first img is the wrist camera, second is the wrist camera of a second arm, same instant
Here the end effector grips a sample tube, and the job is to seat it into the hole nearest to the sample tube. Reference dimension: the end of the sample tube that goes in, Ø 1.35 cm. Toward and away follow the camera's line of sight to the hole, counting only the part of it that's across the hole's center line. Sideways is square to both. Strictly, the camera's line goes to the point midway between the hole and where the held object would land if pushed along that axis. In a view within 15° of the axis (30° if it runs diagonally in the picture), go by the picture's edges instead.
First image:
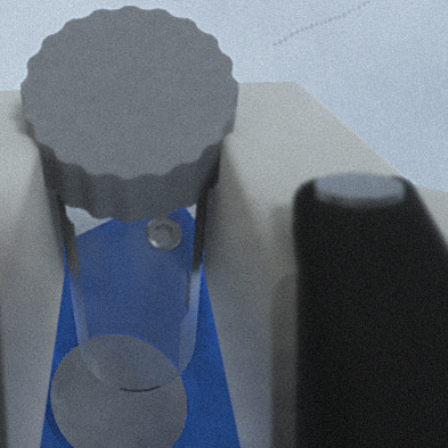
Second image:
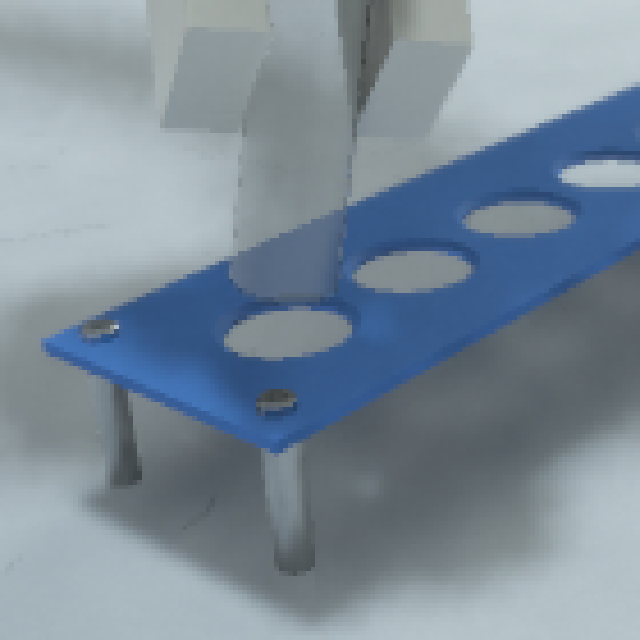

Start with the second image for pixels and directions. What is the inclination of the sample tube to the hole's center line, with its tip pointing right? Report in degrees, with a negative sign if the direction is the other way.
-11

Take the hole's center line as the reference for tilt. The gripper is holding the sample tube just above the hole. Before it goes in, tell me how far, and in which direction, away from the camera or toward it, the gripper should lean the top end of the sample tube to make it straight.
2 degrees, toward the camera

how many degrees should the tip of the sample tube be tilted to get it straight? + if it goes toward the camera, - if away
-2°

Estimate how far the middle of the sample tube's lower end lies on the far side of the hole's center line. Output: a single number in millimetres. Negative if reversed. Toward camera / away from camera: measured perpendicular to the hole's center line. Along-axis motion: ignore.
-4.1

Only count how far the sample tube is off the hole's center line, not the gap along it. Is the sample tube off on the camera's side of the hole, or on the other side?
the camera's side

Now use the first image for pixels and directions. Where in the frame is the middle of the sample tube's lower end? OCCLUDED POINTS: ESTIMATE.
[136, 339]

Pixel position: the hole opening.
[121, 394]

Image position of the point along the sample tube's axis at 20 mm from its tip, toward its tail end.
[134, 258]

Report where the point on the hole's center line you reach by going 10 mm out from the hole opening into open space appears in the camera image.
[135, 361]

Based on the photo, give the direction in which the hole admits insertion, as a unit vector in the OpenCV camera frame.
[-0.16, 0.58, 0.80]

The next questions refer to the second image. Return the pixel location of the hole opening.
[287, 324]

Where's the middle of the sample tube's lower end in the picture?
[283, 287]

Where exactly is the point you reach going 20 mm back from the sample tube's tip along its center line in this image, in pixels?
[299, 129]

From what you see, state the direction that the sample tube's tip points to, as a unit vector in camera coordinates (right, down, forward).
[-0.14, 0.92, 0.35]

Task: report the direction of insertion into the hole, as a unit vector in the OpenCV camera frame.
[0.03, 0.91, 0.42]

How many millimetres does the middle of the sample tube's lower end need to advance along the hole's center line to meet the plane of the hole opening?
7.0 mm

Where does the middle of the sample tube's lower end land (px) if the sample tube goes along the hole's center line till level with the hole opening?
[288, 338]

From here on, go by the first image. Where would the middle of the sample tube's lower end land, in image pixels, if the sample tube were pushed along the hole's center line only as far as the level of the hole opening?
[126, 362]
